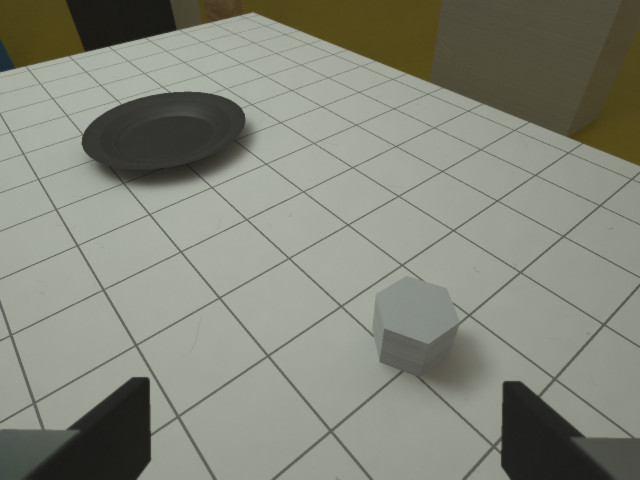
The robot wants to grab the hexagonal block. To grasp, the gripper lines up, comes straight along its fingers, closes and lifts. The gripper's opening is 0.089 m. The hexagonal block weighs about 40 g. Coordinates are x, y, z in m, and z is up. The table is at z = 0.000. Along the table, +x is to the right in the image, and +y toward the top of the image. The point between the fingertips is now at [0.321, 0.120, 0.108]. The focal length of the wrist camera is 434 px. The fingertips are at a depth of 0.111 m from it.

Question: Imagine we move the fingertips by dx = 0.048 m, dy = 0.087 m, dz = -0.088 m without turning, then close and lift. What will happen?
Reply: It's held firmly, and lifts cleanly.

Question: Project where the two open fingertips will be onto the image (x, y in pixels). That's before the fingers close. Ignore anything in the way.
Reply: [332, 333] and [497, 334]
